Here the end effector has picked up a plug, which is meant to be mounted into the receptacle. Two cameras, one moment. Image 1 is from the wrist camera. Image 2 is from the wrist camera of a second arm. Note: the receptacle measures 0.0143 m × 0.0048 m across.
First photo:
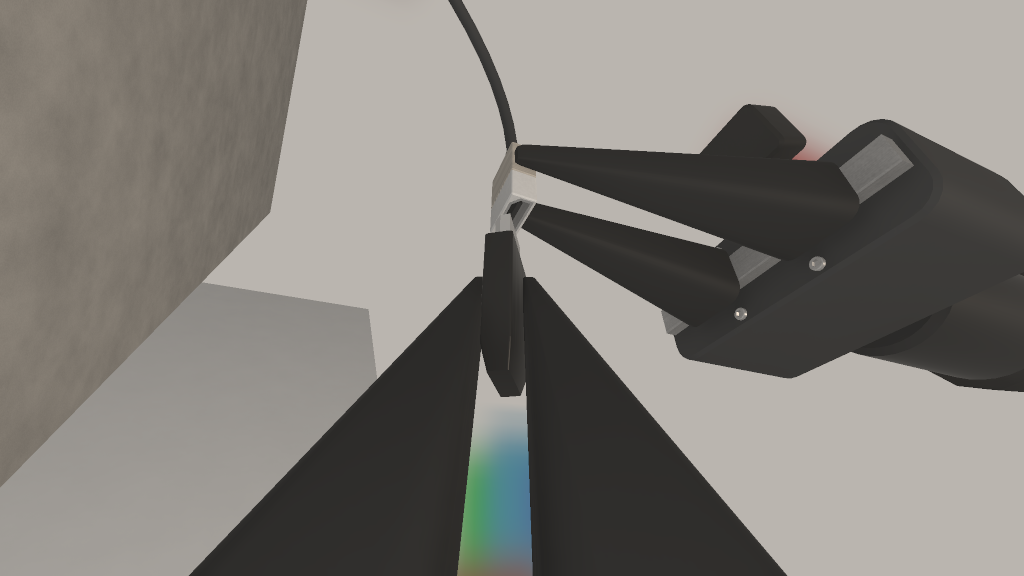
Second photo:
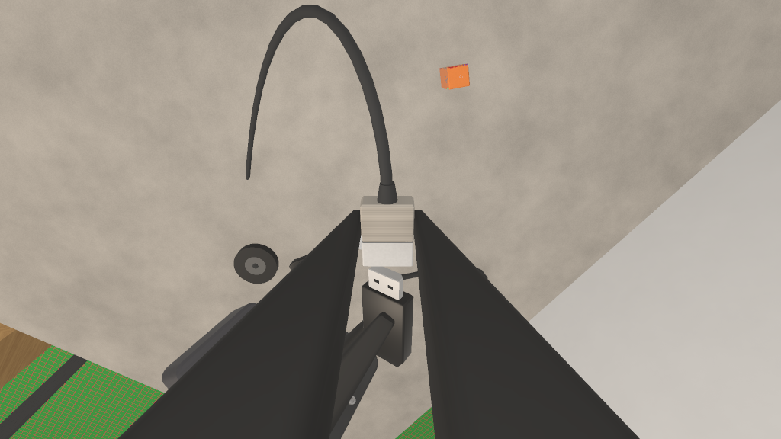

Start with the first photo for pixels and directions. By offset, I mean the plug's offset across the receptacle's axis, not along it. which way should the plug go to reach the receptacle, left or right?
right
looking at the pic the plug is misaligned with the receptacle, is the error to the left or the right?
to the left
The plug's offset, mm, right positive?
-1.4 mm
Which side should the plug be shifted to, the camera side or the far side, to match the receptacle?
The far side, 1.1 mm.
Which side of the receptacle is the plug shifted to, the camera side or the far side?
The camera side, 1.1 mm.
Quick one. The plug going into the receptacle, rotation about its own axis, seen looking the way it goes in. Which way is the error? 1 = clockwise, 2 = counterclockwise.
2
